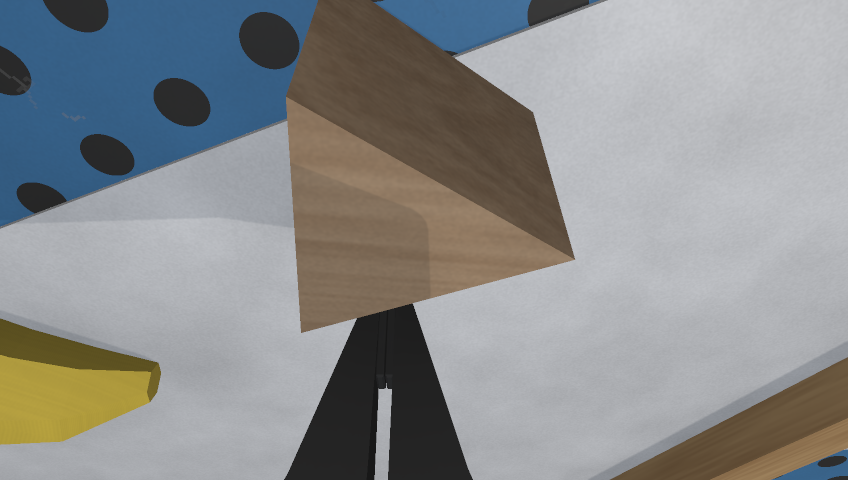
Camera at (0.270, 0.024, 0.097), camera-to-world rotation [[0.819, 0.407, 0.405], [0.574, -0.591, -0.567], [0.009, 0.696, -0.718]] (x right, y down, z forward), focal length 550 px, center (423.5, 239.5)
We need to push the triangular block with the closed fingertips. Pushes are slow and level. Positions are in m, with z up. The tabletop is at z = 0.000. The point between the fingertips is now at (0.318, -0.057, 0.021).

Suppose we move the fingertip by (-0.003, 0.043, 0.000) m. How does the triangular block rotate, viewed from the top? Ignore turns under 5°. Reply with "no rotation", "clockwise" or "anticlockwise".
anticlockwise

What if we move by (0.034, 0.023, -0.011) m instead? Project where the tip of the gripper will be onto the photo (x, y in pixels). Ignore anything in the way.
(564, 271)
